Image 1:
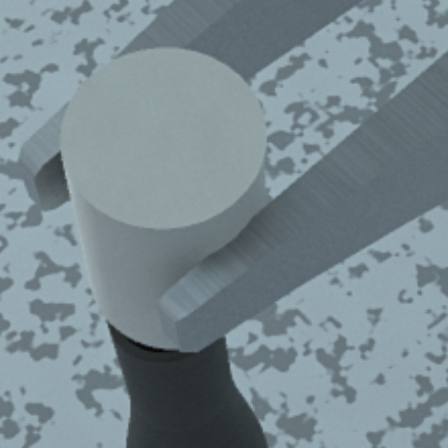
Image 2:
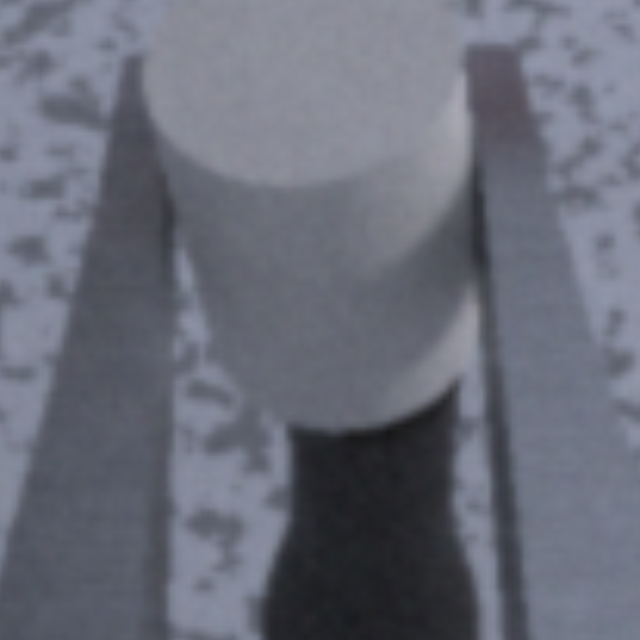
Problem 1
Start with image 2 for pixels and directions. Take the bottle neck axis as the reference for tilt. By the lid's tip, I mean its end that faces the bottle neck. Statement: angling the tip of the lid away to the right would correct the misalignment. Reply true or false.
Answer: false

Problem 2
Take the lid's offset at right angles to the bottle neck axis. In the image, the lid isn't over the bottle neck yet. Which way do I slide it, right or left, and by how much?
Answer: Right, 1.8 mm

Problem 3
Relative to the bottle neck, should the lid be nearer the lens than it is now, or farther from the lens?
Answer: Farther
